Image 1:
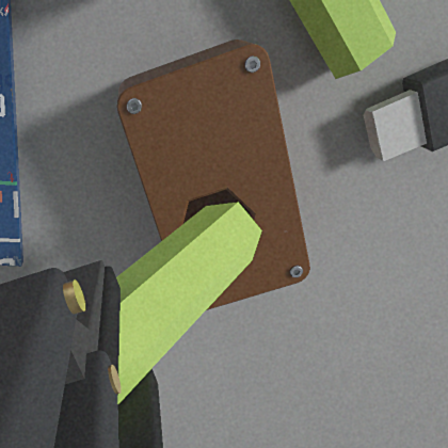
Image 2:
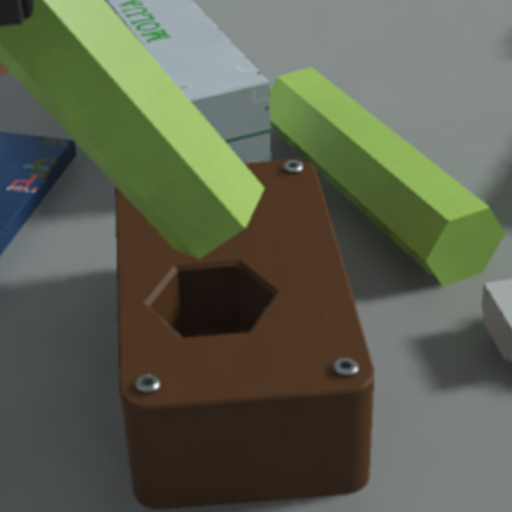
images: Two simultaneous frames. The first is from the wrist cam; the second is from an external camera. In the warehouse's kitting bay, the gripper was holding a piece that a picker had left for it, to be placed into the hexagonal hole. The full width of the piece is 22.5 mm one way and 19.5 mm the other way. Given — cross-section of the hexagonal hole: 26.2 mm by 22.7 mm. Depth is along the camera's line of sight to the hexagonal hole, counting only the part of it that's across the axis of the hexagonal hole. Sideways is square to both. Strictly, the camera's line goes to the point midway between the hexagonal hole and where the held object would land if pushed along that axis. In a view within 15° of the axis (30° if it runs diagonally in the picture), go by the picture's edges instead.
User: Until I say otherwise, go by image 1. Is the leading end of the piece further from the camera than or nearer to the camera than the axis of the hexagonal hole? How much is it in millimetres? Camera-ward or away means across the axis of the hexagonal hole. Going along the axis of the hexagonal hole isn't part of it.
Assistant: 2.9 mm nearer

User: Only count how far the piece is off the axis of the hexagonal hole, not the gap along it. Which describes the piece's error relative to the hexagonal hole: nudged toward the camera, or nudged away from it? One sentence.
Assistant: It's nudged toward the camera.

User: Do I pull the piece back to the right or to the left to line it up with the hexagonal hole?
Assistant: left

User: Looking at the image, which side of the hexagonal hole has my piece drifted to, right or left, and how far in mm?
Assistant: Right, 3.0 mm

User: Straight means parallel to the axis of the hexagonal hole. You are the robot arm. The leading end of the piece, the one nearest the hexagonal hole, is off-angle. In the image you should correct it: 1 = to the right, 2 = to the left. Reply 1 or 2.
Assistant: 2

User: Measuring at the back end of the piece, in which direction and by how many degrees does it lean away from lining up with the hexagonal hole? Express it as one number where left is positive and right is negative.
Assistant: +33°
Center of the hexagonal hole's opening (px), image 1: (216, 226)
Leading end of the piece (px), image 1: (229, 233)
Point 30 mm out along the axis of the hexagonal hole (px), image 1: (230, 261)
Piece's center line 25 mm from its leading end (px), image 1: (191, 268)
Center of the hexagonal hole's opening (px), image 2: (211, 297)
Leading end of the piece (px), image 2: (218, 219)
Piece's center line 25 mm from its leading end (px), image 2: (140, 131)
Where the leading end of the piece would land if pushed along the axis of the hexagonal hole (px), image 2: (222, 286)
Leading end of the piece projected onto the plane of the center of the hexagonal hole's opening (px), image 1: (221, 215)
